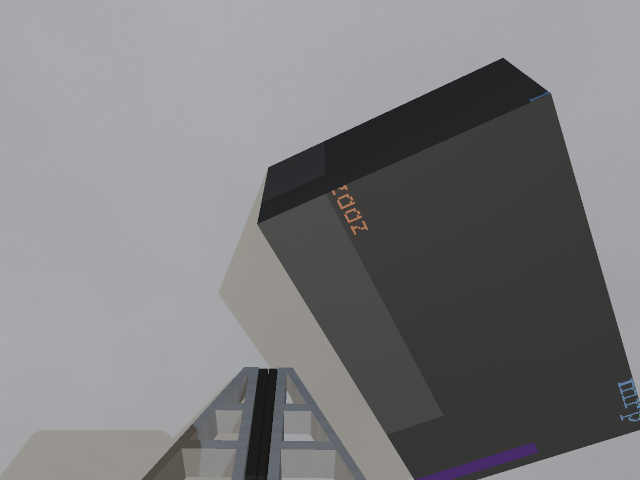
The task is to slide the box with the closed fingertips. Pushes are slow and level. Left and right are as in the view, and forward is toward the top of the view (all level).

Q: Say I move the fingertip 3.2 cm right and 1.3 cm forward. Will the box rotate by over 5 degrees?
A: Yes
